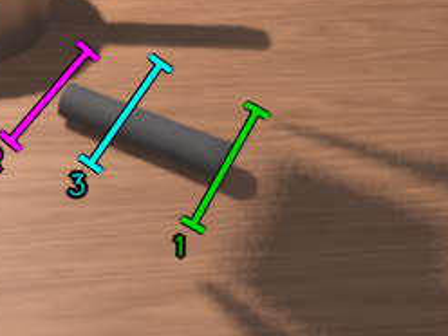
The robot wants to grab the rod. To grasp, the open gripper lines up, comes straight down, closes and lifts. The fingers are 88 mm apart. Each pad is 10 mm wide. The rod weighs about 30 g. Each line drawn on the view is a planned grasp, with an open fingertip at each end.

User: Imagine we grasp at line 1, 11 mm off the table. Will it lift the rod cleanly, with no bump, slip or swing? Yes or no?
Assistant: Yes
